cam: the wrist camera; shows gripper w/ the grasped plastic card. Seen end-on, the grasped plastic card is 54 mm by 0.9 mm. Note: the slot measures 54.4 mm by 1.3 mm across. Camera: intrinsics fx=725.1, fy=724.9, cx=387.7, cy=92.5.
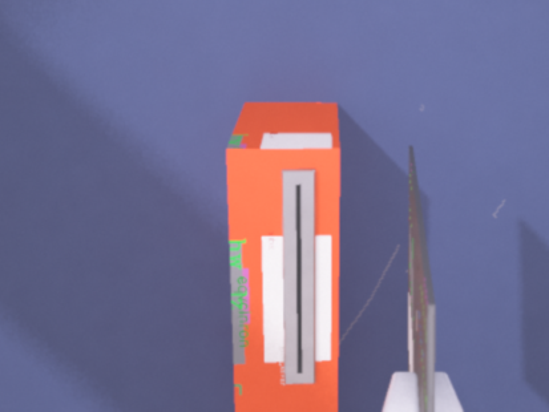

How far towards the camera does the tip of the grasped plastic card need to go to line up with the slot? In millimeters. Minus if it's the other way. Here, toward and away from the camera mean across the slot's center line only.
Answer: -14.6
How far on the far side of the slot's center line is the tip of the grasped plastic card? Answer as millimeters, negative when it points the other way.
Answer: -14.6
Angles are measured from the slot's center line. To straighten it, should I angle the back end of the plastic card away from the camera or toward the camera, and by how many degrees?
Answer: Away from the camera, 8 degrees
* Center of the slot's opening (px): [299, 282]
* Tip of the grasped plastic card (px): [410, 260]
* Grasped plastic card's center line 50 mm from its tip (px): [418, 372]
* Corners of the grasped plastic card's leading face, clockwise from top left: [408, 151], [412, 151], [411, 366], [407, 366]
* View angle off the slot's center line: 29°
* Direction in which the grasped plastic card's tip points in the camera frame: [0.01, -0.13, 0.99]
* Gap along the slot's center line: 20.8 mm
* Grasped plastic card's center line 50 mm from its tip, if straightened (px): [444, 407]
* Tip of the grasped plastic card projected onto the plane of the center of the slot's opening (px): [401, 222]
